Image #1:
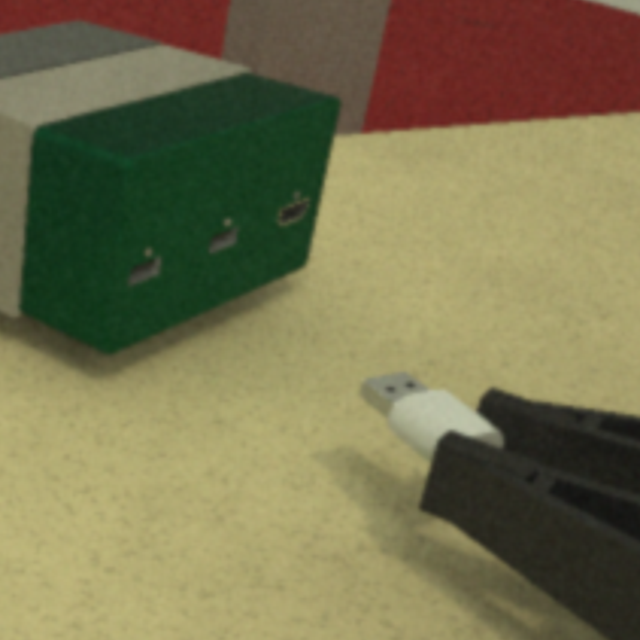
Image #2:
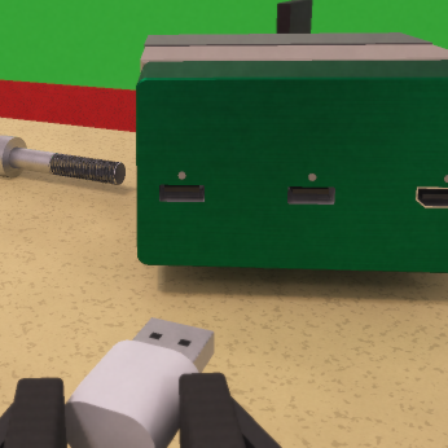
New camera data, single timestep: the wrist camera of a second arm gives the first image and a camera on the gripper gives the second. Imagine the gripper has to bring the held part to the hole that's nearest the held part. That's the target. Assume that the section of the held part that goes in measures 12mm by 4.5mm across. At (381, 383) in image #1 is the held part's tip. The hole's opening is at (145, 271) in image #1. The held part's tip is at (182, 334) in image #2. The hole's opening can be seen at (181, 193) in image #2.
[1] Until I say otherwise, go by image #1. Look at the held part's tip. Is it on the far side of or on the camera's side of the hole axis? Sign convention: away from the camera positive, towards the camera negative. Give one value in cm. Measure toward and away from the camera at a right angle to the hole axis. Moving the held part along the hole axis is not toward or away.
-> 0.1

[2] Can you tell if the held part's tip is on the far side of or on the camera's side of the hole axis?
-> Far side

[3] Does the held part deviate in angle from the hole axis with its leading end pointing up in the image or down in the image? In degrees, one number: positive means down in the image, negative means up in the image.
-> -11

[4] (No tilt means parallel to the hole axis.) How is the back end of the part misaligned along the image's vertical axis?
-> Tilted down

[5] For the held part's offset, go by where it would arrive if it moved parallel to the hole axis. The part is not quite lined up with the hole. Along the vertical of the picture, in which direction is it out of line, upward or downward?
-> Downward

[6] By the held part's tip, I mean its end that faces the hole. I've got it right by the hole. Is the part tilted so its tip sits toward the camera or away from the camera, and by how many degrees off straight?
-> Tip away from the camera, 19°

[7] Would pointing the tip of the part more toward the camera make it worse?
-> No
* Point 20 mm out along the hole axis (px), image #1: (207, 297)
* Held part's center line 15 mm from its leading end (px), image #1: (426, 417)
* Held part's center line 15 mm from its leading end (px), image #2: (147, 380)
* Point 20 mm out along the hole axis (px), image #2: (182, 219)
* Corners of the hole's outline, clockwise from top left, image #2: (159, 184), (204, 185), (204, 202), (159, 201)
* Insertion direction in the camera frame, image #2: [0.11, -0.24, 0.96]
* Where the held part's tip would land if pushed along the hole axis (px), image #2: (181, 203)
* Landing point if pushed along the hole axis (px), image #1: (143, 281)
